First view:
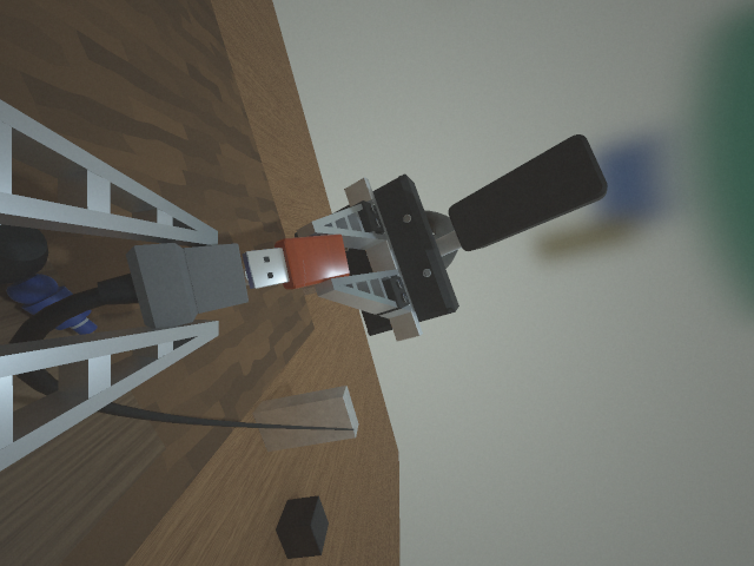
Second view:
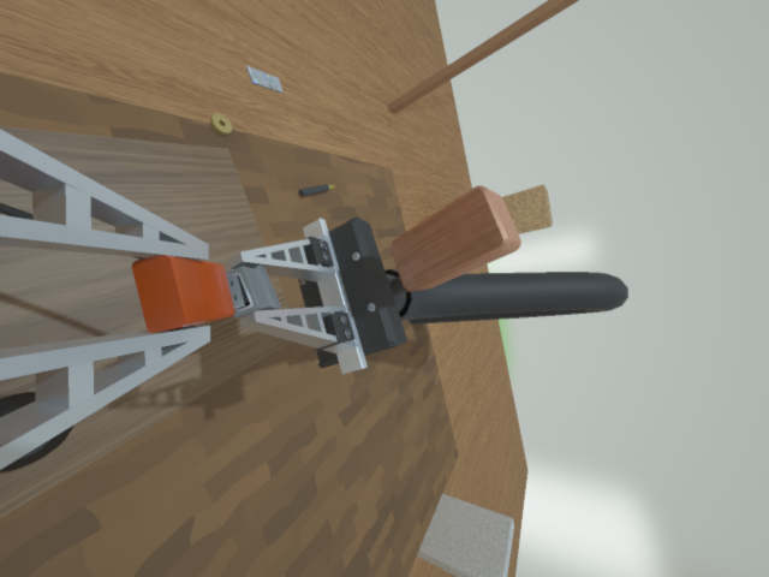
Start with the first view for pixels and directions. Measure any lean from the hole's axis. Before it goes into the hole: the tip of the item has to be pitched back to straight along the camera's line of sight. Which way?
Away from the lens

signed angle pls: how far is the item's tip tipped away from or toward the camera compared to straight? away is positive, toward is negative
-2°
